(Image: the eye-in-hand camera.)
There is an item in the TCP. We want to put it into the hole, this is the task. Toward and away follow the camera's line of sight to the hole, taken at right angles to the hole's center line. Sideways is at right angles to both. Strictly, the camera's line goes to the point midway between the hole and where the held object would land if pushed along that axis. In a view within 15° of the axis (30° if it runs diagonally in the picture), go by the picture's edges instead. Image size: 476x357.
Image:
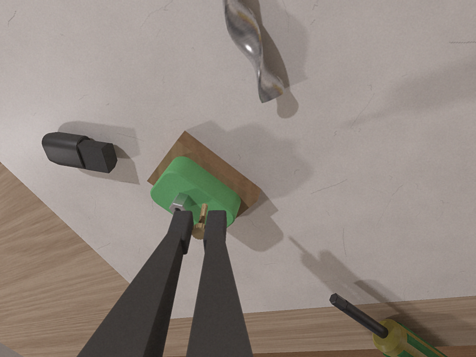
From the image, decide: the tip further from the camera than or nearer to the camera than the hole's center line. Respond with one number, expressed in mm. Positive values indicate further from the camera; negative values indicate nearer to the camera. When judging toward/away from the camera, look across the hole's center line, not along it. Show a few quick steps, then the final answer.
Tip at (204, 205), hole at (177, 210)
Gap along the axis ≈ 4.6 mm
Pushed straight in, it lands at (207, 199)
Its miss has a component of 23.7 px nearer to the camera
Scale that way ≈ 1.29 px/mm
Offset = 23.7 / 1.29 = 18.4 mm
Final answer: -18.4
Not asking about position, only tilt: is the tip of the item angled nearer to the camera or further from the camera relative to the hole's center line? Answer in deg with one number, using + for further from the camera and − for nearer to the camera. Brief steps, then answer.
Tip at (204, 205)
20 mm back along its center line: (199, 231)
If it were straight, that would be at (190, 235)
The difference has a component of 6.0 px nearer to the camera
At about 1.42 px/mm, that's 6.0 / 1.42 = 4.2 mm
Its tail end leans asin(4.2 / 20) = 12° that way, so its tip points further from the camera
Final answer: 12
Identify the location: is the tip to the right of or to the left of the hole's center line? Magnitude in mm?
Right, 11.2 mm
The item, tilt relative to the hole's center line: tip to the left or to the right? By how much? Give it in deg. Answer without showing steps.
Left, 8°
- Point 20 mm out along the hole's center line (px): (161, 238)
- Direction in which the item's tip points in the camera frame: [0.01, -0.50, 0.86]
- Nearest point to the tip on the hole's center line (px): (174, 216)
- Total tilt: 15°
